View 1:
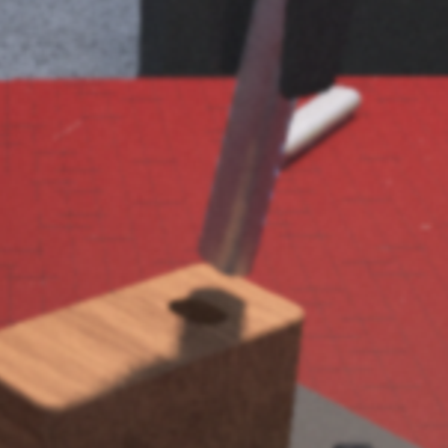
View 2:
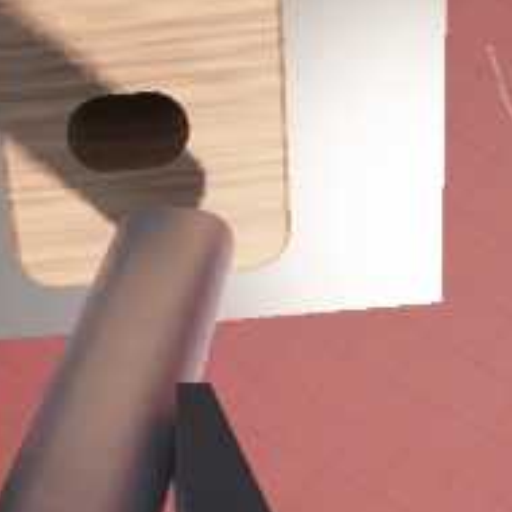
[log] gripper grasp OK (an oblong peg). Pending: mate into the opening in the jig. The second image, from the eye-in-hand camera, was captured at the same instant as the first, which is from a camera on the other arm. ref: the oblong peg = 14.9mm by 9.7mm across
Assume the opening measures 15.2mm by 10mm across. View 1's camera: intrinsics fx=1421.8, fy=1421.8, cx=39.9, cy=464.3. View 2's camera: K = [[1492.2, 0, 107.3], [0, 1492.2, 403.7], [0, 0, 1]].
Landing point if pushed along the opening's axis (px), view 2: (172, 218)
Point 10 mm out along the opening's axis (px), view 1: (200, 269)
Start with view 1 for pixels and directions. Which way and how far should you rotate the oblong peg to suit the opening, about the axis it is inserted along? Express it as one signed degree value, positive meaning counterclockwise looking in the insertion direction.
+6°
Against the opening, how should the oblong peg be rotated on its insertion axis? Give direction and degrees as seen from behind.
Anticlockwise 6°
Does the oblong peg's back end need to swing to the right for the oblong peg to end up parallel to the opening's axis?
No
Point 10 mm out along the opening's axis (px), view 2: (129, 162)
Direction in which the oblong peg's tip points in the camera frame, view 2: [0.19, -0.53, 0.83]
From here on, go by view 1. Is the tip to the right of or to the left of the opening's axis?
Right
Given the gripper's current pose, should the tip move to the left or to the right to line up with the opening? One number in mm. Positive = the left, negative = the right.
+5.2
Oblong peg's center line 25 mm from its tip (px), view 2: (139, 343)
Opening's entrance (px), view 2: (128, 132)
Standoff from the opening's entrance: 7.6 mm
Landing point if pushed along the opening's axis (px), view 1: (222, 290)
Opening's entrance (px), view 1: (197, 311)
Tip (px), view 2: (175, 243)
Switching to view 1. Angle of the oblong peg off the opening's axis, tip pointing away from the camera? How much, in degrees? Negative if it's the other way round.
+8
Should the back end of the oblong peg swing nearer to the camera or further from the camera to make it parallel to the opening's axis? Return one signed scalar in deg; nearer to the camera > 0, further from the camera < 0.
-8
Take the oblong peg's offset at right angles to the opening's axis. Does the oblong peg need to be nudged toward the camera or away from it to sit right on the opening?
Toward it
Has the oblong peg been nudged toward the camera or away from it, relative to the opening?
Away from it
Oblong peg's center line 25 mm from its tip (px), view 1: (249, 160)
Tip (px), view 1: (224, 259)
